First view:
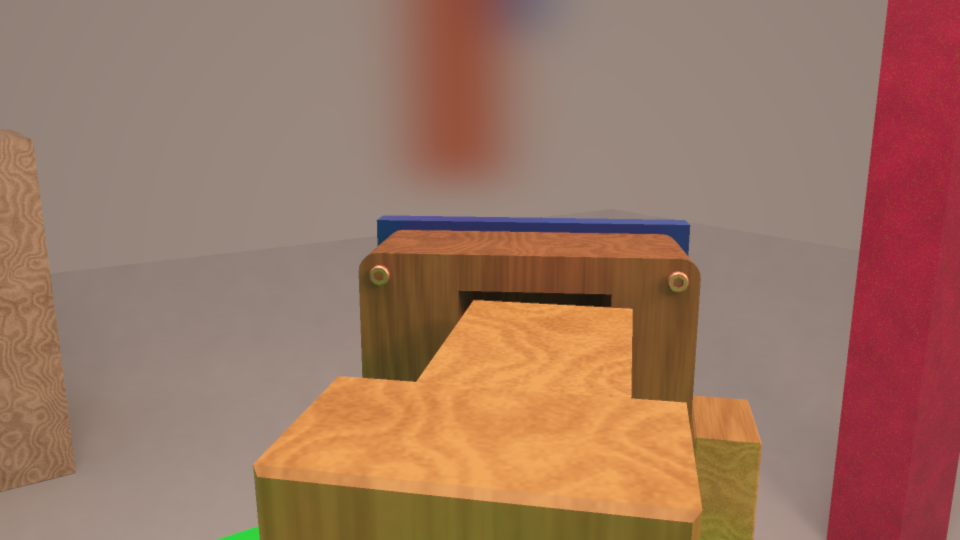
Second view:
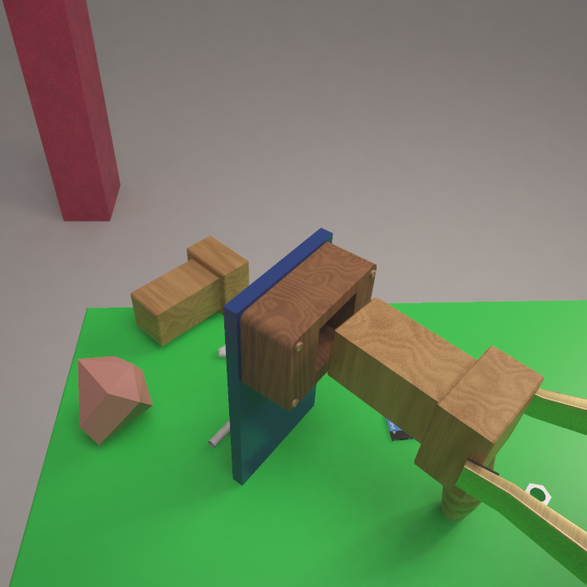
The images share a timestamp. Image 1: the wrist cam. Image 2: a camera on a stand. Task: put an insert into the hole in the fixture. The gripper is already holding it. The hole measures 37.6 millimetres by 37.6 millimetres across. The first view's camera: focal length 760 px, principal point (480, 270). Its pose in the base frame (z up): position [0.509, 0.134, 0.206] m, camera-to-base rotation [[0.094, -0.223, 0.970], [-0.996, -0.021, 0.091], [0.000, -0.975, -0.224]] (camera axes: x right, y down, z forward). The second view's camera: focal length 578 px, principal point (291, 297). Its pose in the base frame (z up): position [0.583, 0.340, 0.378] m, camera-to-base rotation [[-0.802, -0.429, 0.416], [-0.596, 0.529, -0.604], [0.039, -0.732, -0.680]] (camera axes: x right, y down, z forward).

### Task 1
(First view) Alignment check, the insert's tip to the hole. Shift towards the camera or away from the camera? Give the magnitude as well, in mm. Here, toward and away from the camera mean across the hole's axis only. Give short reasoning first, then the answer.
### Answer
The first view: tip at (550, 376), hole at (533, 365)
The second view: tip at (350, 335), hole at (335, 333)
Let g be the gap along the axis, d the offset away from the first view's camera, and s the offset to the right in the first view
s ≈ 4.4 mm
In the first view it looks 2.4 mm out along the axis: 0.34 g + 0.94 d - 0.03 s = 2.4
In the second view it looks 7.7 mm out along the axis: 0.95 g + 0.24 d + 0.22 s = 7.7
Solving: g = 7.1 mm, d = 0.1 mm
So: 0.1 mm towards
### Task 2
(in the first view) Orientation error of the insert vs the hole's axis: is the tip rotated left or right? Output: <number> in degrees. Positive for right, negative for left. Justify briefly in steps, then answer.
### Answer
Tip at (550, 376)
50 mm back along its center line: (520, 483)
If it were straight, that would be at (549, 477)
The difference has a component of 28.8 px left
At about 5.63 px/mm, that's 28.8 / 5.63 = 5.1 mm
Its rear end leans asin(5.1 / 50) = 6° that way, so its tip points right
So: 6
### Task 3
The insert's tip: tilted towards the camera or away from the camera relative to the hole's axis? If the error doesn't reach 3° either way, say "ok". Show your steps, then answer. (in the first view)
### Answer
Tip at (550, 376)
50 mm back along its center line: (520, 483)
If it were straight, that would be at (549, 477)
The difference has a component of 8.8 px away from the camera
At about 5.12 px/mm, that's 8.8 / 5.12 = 1.7 mm
Its rear end leans asin(1.7 / 50) = 2° that way, so its tip points towards the camera
So: ok
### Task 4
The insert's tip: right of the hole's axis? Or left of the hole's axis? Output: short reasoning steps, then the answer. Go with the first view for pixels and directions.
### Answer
Tip at (550, 376), hole at (533, 365)
Gap along the axis ≈ 7.1 mm
Pushed straight in, it lands at (550, 366)
Its miss has a component of 17.6 px right
Scale that way ≈ 4.01 px/mm
Offset = 17.6 / 4.01 = 4.4 mm
So: Right
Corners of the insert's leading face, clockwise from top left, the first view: (479, 303), (627, 311), (620, 448), (480, 435)
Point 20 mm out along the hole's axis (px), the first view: (530, 395)
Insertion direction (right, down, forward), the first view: [0.09, -0.22, 0.97]
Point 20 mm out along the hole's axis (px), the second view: (365, 349)
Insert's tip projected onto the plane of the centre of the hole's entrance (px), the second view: (339, 329)
